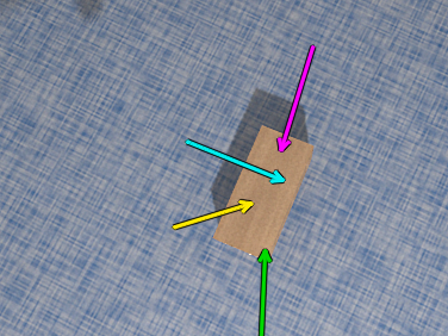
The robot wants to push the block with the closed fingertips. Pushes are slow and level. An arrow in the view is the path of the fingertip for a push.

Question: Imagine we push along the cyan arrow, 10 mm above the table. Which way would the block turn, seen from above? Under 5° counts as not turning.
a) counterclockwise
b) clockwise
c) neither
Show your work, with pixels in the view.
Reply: The push goes from (187, 141) to (282, 180).
In the view, it goes mostly right.
The center of mass is at (265, 196).
The push's line passes above the center of mass.
Pushing right, above the center of mass, turns it clockwise.
Answer: b
